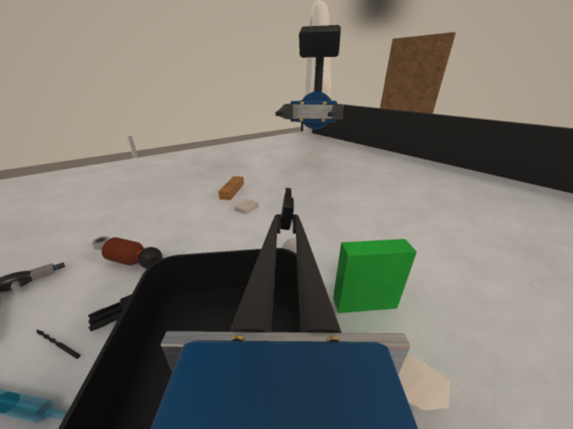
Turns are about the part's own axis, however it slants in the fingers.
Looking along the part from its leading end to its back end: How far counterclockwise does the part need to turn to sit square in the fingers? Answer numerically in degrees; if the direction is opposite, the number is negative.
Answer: -9

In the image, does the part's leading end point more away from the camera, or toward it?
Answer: away
